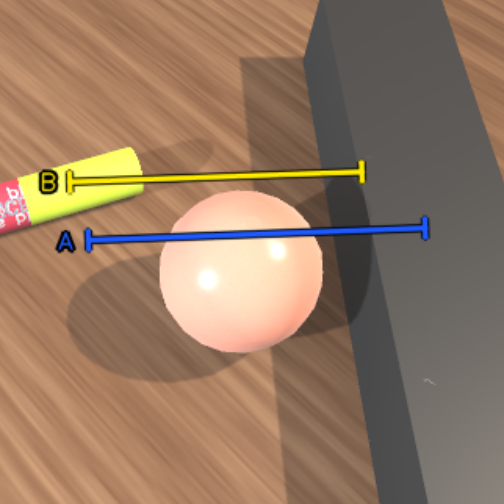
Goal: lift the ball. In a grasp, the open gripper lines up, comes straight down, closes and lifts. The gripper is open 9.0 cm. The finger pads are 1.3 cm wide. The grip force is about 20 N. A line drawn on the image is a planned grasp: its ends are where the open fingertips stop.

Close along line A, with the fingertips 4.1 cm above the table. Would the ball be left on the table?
Yes
